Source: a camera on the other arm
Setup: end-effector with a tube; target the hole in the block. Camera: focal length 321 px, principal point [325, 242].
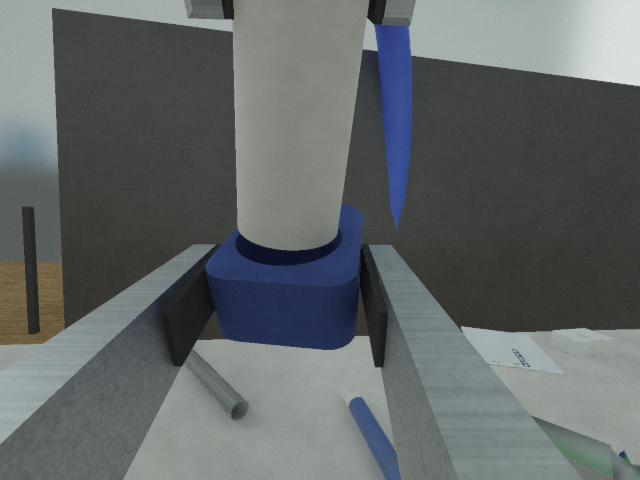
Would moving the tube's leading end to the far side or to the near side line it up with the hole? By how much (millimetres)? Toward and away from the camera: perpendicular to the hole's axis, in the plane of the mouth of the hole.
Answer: Far side, 2.1 mm
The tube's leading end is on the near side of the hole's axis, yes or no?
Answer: Yes
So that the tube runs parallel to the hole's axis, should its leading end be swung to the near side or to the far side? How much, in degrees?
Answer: 0 deg
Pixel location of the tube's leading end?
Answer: [288, 225]
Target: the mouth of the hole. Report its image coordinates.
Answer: [289, 236]
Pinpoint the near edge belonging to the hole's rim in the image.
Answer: [291, 265]
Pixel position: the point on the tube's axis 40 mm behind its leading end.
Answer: [298, 57]
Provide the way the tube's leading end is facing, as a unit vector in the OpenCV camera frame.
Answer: [-0.10, 0.88, 0.47]
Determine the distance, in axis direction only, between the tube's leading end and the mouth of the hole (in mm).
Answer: 4.5 mm
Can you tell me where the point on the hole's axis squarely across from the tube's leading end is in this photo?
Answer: [288, 222]
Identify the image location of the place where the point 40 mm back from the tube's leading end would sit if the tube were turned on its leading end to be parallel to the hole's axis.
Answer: [274, 56]
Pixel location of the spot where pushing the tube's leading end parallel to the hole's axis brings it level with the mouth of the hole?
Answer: [289, 240]
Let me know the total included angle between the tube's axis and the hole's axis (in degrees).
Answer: 7 deg
